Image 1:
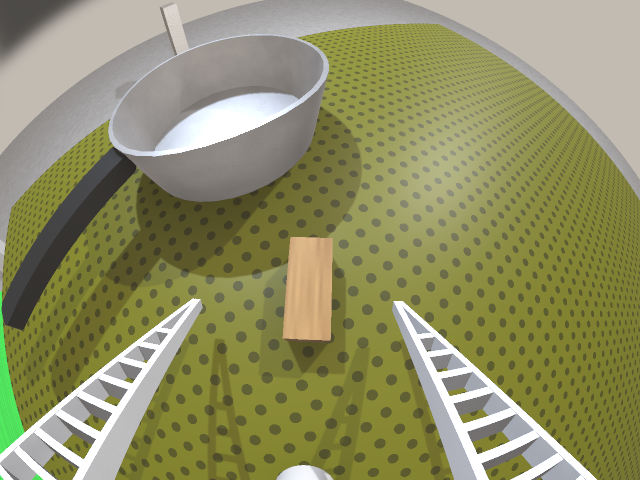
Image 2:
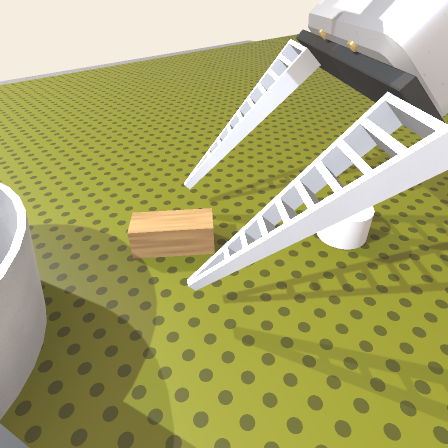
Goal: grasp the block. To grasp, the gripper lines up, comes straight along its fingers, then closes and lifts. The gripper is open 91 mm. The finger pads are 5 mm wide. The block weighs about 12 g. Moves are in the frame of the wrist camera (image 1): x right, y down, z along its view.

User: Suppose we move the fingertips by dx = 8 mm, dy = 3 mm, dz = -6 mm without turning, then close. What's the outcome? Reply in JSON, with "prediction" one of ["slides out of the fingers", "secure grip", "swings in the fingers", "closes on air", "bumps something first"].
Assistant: {"prediction": "closes on air"}

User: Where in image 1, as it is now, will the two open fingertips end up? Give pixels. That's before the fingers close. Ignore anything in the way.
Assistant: (211, 315) and (411, 315)

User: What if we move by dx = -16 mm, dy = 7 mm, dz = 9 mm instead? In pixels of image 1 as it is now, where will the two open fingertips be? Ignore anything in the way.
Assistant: (184, 310) and (356, 315)

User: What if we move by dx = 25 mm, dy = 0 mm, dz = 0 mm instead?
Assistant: (250, 306) and (440, 302)

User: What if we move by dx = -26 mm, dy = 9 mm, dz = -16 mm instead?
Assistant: (142, 324) and (338, 339)

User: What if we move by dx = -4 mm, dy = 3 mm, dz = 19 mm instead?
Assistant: (210, 300) and (376, 302)

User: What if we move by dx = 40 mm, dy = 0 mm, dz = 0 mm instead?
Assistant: (283, 307) and (466, 300)

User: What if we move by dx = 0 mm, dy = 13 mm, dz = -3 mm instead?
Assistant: (201, 330) and (393, 333)
